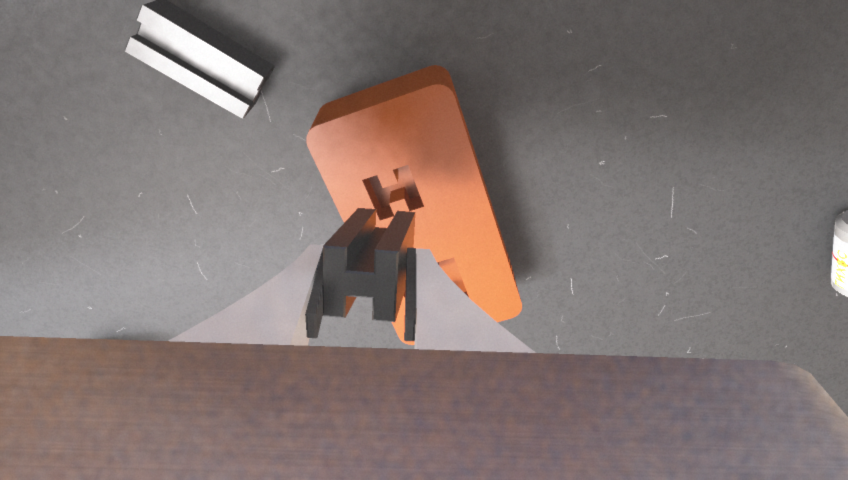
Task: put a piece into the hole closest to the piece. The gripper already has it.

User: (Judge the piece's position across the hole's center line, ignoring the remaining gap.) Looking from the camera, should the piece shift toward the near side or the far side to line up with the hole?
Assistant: Far side
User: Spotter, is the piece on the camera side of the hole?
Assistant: Yes
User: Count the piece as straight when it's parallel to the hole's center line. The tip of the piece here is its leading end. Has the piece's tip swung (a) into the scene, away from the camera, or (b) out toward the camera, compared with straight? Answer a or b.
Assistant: a
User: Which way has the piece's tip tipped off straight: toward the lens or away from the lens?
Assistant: Away from the lens, by 14.9°.
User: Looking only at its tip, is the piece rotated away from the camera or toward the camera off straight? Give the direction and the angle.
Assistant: Away from the camera, 14.9°
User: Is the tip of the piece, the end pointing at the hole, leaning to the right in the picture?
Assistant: Yes
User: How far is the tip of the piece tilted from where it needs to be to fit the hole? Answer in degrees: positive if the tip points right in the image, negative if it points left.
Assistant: +6.5°
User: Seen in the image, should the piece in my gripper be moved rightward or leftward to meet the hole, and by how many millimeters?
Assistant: Rightward, 1.3 mm
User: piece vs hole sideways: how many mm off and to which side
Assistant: 1.3 mm, left
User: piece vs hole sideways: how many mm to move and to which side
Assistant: 1.3 mm, right
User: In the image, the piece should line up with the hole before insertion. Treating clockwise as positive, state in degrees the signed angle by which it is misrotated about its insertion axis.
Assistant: +22.1°
